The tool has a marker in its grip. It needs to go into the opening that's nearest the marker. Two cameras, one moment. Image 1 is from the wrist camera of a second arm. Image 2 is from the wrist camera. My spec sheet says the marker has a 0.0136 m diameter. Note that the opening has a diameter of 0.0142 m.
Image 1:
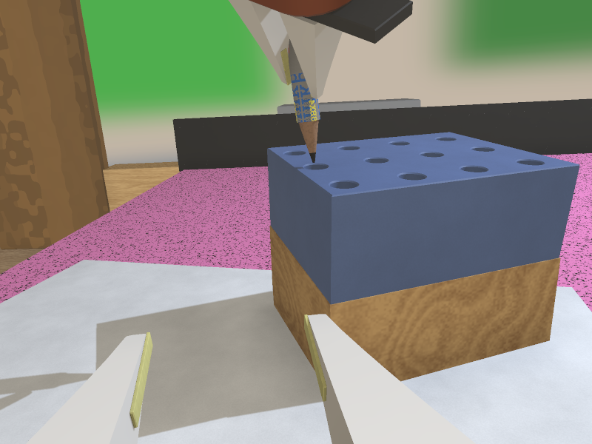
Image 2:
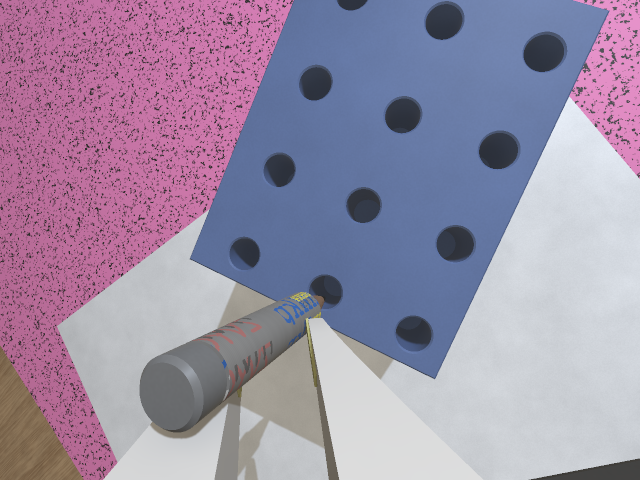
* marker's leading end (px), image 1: [313, 162]
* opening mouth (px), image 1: [315, 166]
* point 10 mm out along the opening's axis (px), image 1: [315, 149]
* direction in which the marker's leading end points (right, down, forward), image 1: [0.14, 0.95, 0.29]
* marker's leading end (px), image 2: [324, 297]
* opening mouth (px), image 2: [324, 292]
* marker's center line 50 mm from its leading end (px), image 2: [267, 333]
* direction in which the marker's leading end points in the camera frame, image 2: [0.30, -0.04, 0.95]
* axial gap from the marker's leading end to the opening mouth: 2.6 mm
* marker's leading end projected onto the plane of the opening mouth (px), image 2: [325, 296]
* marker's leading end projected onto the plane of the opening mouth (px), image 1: [313, 167]

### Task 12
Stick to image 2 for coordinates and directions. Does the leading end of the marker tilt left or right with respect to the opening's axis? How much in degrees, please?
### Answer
right, 8 degrees

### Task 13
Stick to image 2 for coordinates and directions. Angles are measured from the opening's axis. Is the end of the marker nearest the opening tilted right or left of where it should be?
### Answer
right

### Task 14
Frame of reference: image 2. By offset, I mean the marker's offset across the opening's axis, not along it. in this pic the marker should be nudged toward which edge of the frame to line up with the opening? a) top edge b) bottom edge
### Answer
a

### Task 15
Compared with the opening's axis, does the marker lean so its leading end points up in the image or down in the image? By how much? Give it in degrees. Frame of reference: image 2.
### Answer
up, 2 degrees

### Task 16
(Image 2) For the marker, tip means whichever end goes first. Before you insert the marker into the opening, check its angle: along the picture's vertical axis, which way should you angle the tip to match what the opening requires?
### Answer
Down

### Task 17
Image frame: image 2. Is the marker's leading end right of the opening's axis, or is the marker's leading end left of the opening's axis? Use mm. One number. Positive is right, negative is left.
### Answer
0.2
